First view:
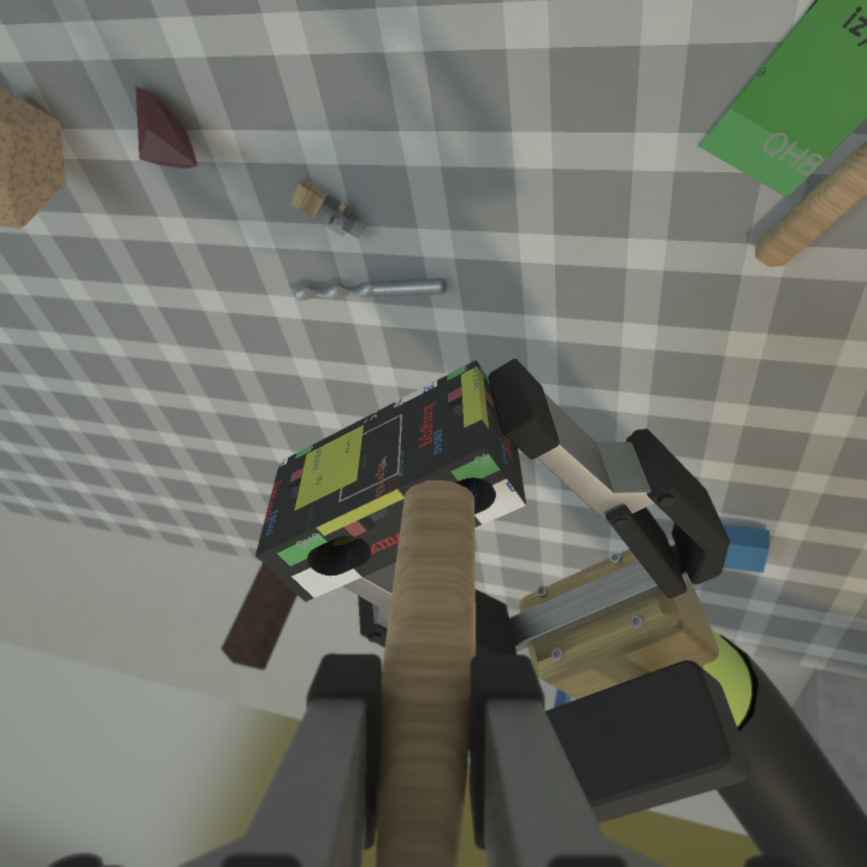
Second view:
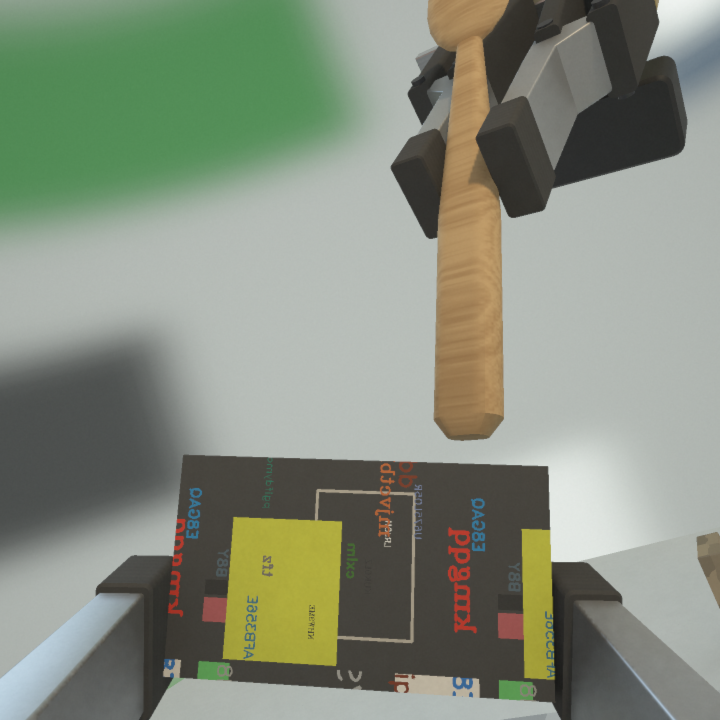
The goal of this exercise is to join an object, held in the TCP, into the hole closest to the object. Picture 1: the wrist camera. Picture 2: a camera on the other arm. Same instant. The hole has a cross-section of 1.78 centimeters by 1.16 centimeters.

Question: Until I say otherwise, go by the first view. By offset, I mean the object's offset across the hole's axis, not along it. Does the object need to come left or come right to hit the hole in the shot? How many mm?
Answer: Right, 5 mm

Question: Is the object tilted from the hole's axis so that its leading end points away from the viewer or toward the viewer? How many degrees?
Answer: away, 6°

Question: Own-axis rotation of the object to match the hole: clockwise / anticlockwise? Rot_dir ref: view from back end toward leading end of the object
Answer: anticlockwise

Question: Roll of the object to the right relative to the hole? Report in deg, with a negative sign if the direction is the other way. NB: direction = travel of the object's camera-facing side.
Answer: 32

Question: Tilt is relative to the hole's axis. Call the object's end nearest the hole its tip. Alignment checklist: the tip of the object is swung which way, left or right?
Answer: right

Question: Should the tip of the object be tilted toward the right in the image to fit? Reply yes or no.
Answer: no

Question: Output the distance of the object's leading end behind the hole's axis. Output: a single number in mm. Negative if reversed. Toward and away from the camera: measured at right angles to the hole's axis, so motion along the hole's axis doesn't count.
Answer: -9

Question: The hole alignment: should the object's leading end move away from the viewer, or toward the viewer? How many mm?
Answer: away, 9 mm
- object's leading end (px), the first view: (439, 491)
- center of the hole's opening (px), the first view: (461, 500)
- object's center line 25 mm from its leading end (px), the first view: (435, 563)
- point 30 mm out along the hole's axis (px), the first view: (465, 596)
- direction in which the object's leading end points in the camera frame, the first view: [0.04, -0.51, 0.86]
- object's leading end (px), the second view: (468, 437)
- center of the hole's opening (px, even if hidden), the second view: (471, 466)
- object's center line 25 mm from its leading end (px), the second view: (468, 329)
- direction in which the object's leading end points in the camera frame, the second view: [-0.06, 0.95, -0.32]
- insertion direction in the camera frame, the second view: [-0.04, 0.98, -0.21]
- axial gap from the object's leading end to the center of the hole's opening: 7 mm
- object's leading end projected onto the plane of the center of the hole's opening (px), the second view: (468, 468)
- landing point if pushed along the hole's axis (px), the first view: (439, 472)

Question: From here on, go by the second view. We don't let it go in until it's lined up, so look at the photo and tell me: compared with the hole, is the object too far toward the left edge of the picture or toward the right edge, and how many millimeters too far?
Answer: Toward the left edge, 1 mm

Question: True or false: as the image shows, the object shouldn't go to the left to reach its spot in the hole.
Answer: True

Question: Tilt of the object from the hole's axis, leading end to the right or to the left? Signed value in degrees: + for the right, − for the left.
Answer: 0
